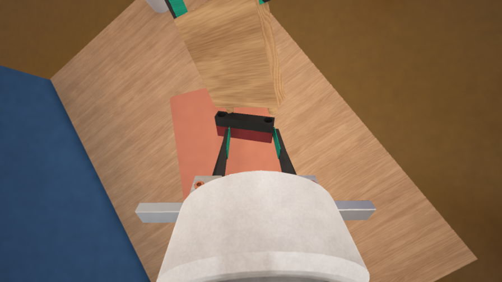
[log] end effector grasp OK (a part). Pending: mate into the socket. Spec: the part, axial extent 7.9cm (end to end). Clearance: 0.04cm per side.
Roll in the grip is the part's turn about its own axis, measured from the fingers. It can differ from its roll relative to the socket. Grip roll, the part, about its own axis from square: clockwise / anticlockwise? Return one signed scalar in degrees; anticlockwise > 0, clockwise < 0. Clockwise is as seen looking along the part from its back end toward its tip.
0.0

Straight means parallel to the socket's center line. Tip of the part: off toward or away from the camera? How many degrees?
Toward, 4.5°

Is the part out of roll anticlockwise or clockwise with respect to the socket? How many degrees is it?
clockwise, 17.5°

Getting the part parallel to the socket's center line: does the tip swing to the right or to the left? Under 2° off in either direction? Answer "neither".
left

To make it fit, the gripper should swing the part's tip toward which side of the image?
Left

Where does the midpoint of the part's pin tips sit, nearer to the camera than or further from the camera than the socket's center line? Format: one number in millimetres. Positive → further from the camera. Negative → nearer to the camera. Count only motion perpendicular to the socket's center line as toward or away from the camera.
-4.7

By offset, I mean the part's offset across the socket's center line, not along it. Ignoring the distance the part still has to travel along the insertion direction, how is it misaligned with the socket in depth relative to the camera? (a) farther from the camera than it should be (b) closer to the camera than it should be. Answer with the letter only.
b
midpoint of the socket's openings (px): (244, 117)
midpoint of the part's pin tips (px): (250, 112)
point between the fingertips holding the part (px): (221, 20)
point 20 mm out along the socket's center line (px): (243, 97)
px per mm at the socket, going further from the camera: 0.6
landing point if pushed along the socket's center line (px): (250, 120)
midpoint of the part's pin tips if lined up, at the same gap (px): (244, 109)
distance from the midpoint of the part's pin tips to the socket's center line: 7.3 mm
